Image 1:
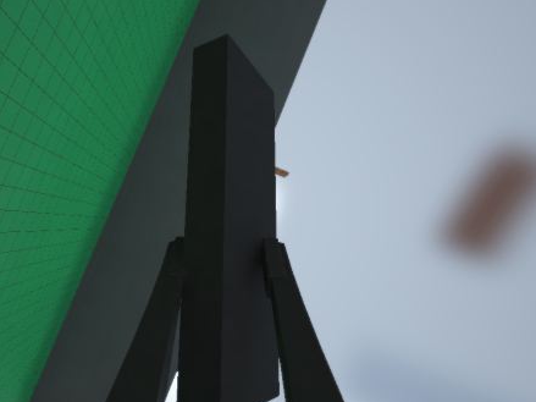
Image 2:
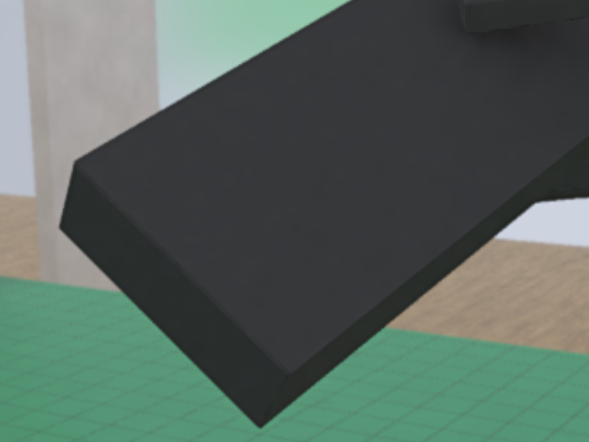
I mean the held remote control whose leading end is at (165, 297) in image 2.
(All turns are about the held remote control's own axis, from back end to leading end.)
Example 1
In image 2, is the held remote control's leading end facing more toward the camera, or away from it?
toward
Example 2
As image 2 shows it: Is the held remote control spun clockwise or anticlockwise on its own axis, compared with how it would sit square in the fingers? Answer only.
clockwise
